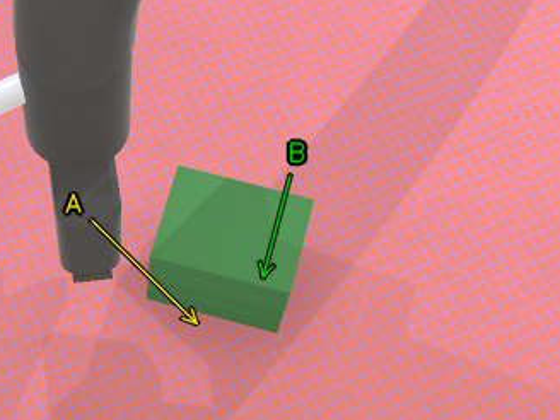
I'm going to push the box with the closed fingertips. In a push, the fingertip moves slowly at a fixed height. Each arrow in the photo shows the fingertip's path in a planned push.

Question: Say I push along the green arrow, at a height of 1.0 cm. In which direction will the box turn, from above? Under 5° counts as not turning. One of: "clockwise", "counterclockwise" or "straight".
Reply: clockwise
